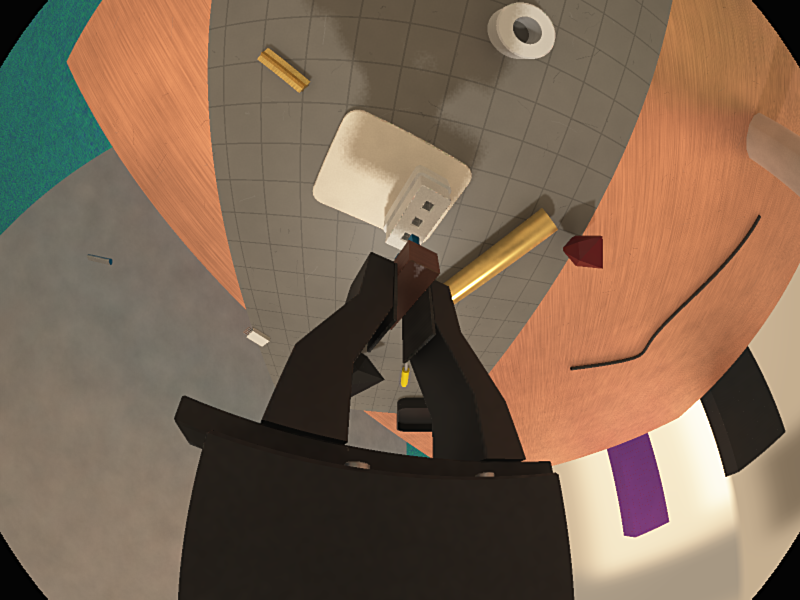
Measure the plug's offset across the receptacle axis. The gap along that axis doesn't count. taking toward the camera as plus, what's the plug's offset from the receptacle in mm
+5 mm
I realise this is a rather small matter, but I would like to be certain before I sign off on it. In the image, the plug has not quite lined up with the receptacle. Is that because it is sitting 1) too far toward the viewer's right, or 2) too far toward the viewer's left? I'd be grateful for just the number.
2
